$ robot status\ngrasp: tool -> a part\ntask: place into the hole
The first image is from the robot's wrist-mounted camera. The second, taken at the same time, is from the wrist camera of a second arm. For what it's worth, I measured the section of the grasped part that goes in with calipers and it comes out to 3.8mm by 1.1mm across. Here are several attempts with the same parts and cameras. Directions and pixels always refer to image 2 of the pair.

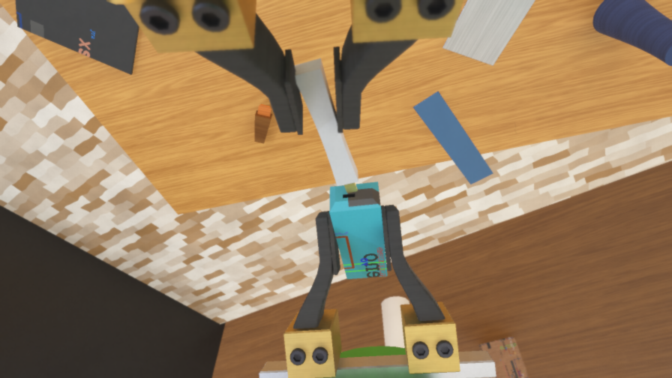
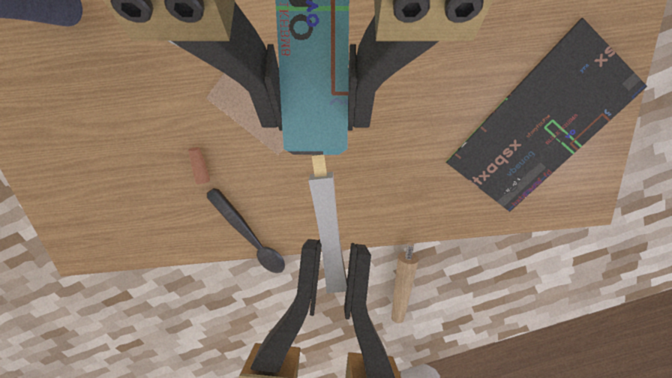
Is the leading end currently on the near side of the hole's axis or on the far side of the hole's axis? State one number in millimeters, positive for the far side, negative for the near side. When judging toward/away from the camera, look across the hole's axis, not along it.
1.2
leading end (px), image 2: [318, 154]

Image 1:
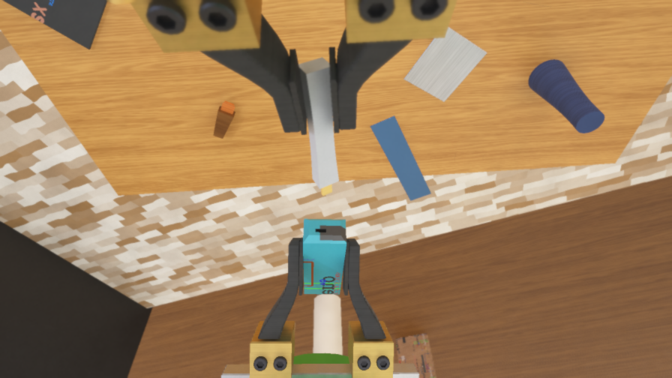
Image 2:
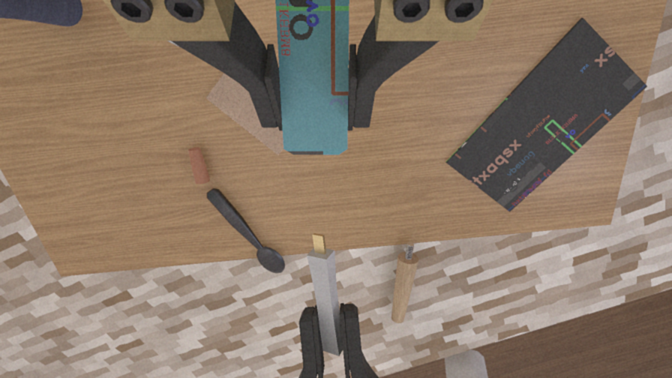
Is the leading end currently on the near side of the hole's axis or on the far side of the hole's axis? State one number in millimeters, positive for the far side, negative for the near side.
-2.1
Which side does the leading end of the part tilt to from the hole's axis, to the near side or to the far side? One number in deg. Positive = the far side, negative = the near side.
-1
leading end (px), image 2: [318, 234]

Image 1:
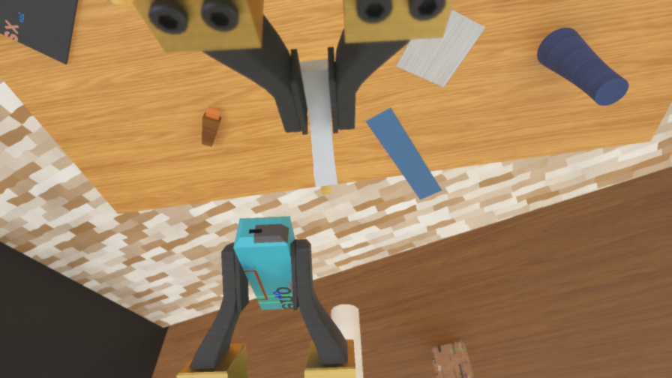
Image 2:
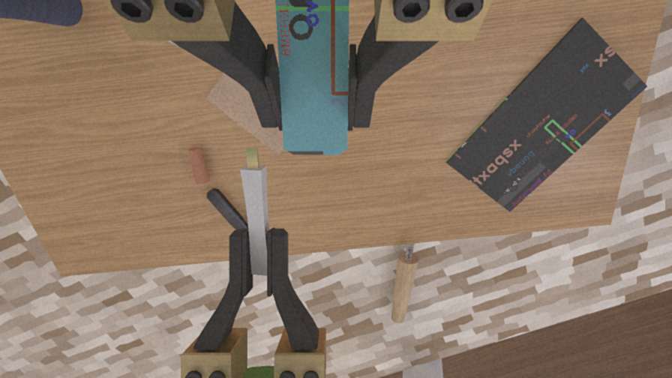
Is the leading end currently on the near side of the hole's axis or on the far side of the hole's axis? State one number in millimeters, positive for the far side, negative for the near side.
17.1
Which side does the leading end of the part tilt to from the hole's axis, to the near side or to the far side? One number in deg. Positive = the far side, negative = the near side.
0
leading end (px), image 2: [251, 148]
